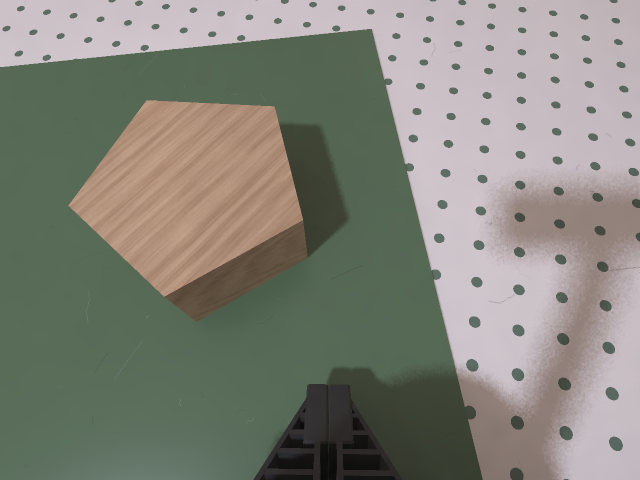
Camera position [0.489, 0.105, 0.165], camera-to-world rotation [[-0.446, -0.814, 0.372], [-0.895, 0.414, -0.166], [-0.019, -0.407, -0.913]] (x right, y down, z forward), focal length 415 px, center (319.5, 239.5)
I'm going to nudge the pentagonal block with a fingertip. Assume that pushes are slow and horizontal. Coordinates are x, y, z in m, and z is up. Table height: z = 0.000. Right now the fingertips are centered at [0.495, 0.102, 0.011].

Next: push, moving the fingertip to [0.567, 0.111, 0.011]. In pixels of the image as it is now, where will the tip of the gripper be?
[229, 243]

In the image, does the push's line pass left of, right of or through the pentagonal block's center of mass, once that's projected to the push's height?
Through it

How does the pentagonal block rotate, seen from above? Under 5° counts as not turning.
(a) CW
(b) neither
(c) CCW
b
